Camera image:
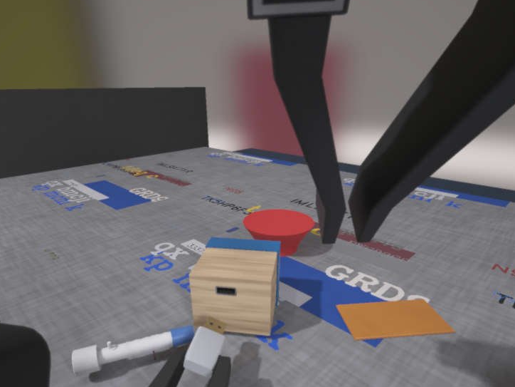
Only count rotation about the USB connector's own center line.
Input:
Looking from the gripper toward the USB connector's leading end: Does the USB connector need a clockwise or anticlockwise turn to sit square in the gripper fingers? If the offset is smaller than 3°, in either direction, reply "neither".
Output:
anticlockwise

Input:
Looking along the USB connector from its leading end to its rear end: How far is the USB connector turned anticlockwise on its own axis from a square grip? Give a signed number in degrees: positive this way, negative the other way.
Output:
+21.4

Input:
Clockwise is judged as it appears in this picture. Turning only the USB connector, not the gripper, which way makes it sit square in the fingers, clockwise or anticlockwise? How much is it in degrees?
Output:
anticlockwise, 21.4°
